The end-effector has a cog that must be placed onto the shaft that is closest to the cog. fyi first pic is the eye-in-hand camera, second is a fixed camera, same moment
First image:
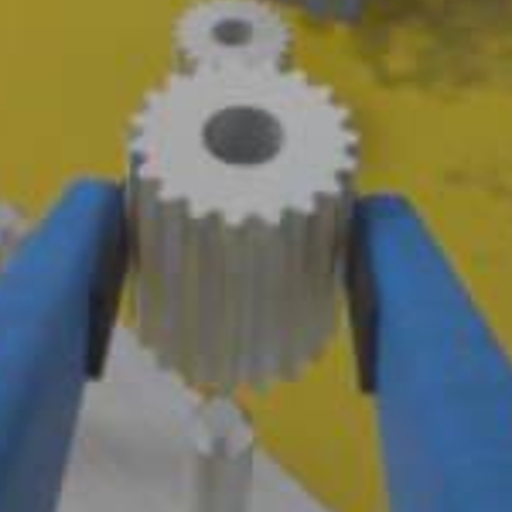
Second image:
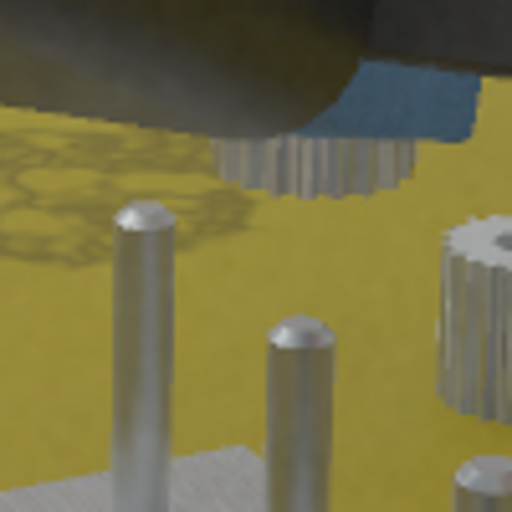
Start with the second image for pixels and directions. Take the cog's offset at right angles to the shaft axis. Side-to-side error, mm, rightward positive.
0.8 mm
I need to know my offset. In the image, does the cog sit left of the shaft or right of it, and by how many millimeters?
Right of it, 0.8 mm
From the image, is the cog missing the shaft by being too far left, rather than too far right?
No
